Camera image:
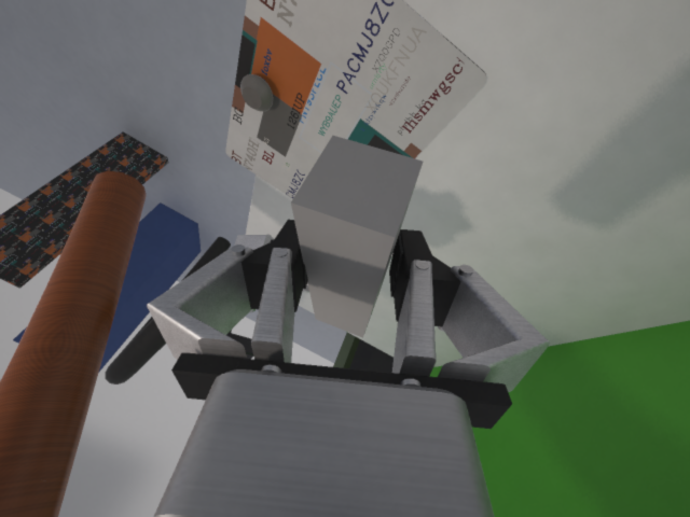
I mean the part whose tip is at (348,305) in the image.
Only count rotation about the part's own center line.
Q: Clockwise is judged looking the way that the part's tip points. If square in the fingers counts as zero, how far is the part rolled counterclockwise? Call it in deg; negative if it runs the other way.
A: -16.4

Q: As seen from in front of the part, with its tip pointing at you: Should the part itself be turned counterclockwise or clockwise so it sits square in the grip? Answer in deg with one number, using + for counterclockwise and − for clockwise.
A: -16.4

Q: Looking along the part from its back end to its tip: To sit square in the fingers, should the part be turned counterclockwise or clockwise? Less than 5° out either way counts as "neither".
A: Counterclockwise
